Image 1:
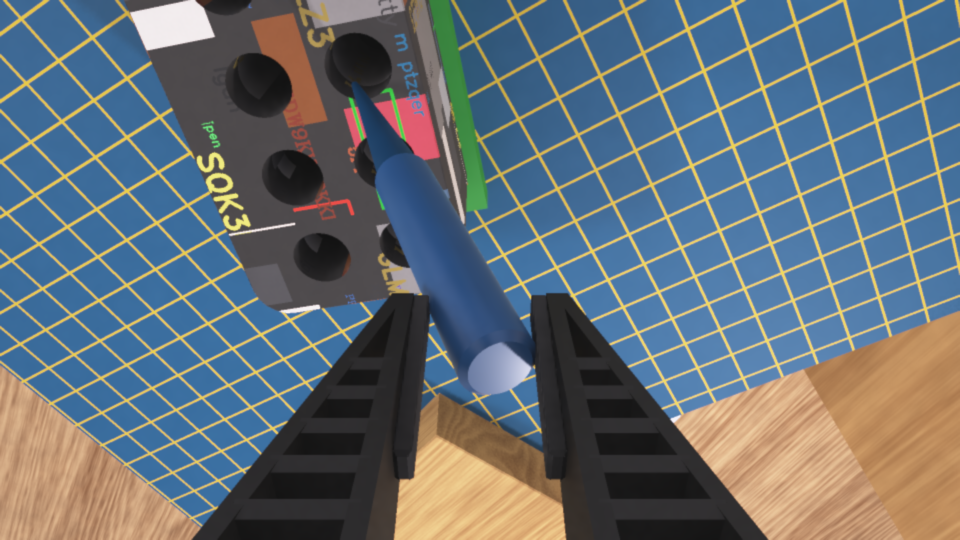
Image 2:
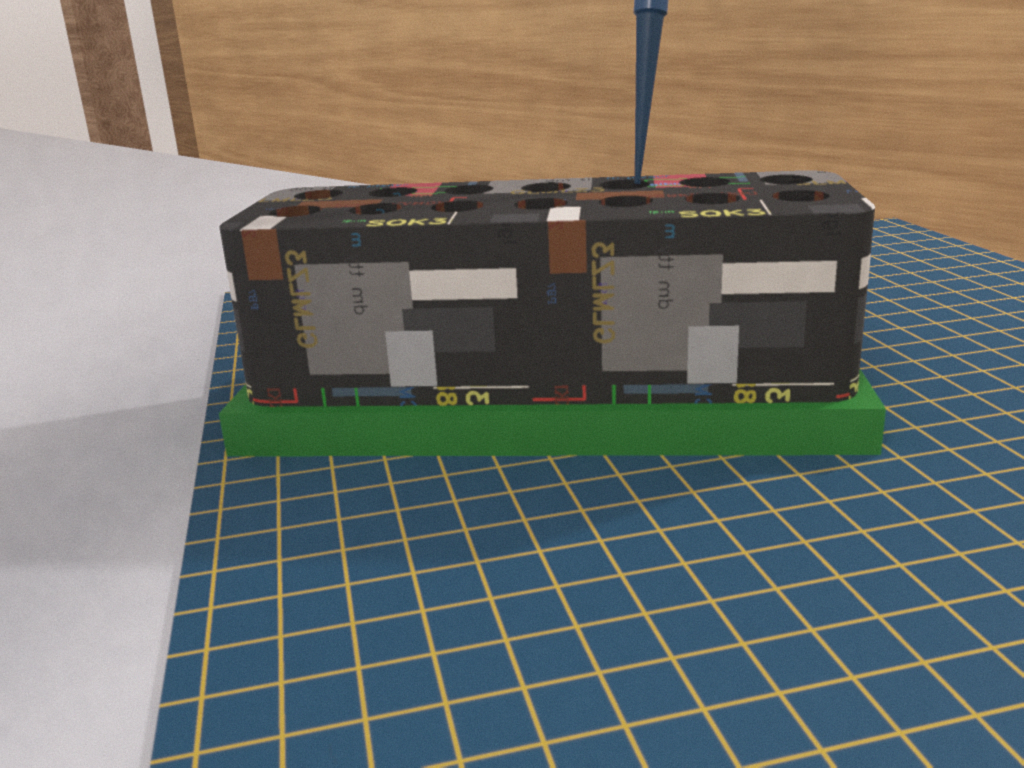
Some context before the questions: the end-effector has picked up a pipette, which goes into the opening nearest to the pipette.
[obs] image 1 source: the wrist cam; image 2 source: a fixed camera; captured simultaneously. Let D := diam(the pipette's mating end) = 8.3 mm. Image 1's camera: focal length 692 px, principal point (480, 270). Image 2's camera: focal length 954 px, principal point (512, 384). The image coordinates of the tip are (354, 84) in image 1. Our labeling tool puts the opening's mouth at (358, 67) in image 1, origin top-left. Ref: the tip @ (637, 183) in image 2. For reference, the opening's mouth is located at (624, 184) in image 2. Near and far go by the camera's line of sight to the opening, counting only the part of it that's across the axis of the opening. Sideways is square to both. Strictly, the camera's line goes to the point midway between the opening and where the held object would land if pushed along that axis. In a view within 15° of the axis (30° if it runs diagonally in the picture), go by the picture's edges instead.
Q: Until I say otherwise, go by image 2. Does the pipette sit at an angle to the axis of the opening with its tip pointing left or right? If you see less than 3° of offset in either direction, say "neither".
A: Left
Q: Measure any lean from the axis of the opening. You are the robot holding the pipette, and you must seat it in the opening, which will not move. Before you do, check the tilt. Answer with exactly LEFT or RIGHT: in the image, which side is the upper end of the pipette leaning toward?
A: RIGHT
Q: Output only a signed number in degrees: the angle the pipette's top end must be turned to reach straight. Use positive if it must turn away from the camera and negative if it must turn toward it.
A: -17.7
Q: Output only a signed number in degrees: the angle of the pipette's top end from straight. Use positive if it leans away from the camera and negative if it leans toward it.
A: 17.7
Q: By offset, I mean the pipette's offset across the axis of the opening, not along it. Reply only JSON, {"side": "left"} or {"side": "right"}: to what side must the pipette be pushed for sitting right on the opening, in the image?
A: {"side": "left"}
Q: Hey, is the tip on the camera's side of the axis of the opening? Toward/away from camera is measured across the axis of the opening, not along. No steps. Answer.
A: Yes
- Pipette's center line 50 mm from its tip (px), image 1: (402, 177)
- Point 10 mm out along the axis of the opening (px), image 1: (351, 80)
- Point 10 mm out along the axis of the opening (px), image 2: (624, 151)
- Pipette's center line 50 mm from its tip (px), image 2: (650, 16)
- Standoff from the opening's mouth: 0.4 mm
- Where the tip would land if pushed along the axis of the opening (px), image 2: (637, 185)
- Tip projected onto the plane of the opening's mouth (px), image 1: (355, 84)
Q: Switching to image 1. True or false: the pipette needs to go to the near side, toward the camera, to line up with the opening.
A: True
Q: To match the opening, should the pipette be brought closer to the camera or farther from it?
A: Closer
